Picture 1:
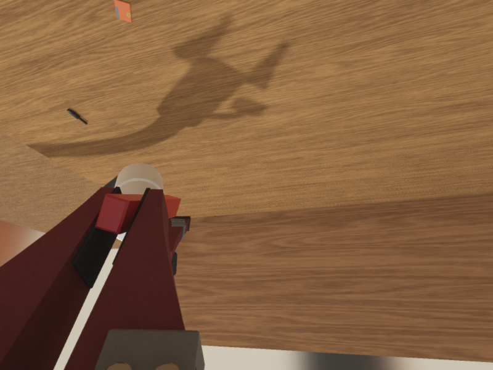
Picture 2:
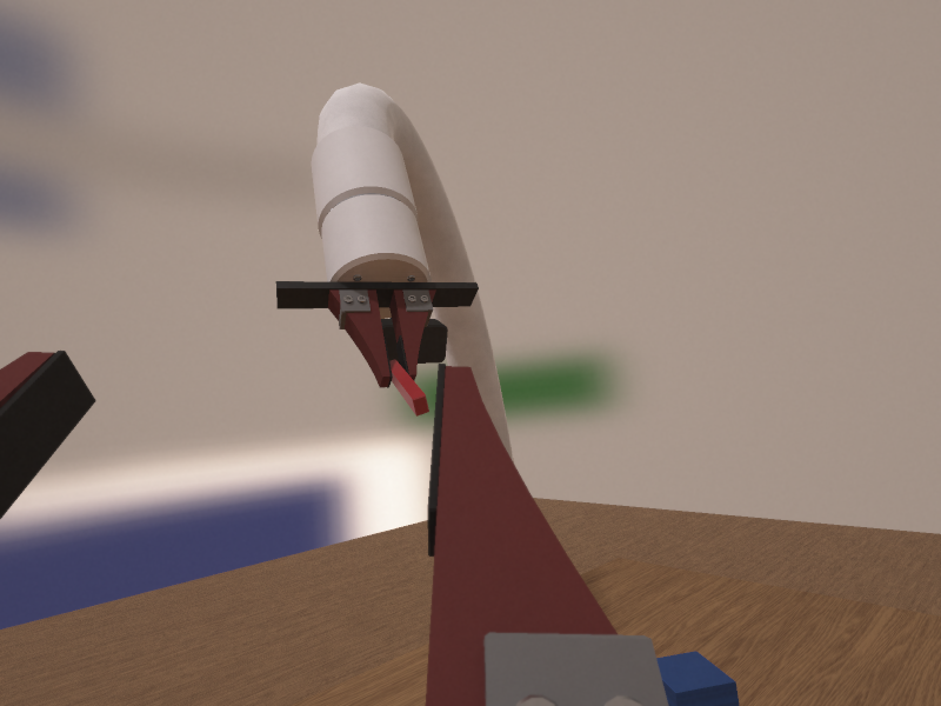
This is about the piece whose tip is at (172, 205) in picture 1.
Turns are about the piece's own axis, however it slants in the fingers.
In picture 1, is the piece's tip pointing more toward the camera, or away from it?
Away
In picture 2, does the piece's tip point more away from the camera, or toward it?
Toward
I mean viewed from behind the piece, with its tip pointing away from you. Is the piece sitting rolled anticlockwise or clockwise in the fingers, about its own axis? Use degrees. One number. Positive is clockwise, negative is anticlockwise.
+15
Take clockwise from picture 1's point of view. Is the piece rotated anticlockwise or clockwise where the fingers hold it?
Clockwise
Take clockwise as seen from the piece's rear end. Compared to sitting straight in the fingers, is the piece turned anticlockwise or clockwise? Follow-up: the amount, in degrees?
Clockwise, 15 deg
